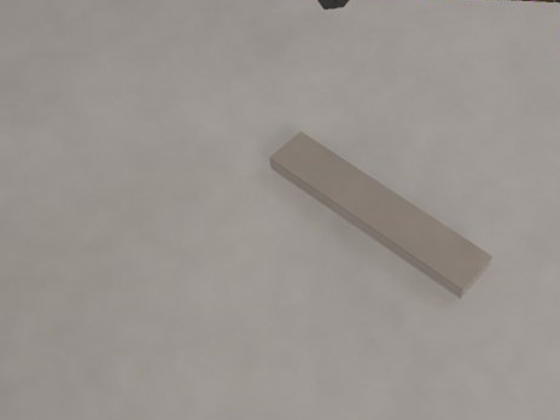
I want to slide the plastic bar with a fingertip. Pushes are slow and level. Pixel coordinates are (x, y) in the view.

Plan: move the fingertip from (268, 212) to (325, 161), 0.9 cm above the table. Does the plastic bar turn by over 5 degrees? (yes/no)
yes
